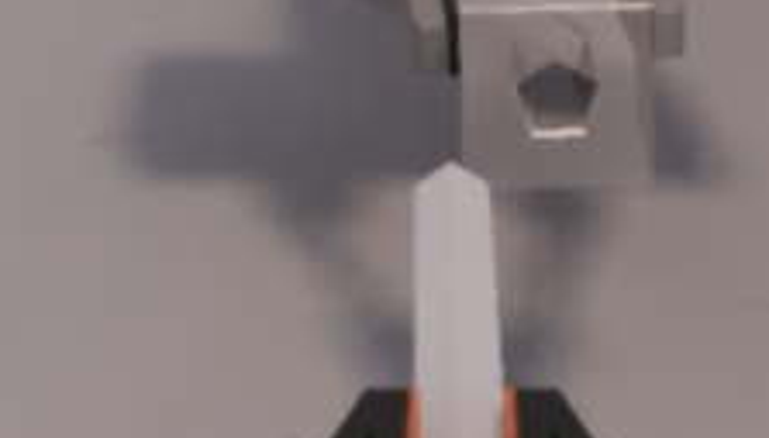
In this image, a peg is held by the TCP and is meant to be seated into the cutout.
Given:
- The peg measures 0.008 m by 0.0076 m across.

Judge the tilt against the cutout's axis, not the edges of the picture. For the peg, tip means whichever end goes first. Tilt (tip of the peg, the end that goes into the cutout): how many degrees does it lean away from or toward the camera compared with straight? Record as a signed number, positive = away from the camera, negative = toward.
-8°

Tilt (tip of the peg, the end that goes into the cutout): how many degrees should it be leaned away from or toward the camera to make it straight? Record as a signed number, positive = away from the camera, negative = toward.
8°

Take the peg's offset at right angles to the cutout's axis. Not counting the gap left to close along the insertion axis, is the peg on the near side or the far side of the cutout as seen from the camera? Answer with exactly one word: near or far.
far

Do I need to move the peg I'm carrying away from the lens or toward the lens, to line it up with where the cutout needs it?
I need to move it toward the lens.

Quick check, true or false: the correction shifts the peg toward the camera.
True

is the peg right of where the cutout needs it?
no

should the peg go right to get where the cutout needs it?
yes

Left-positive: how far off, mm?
12.3 mm
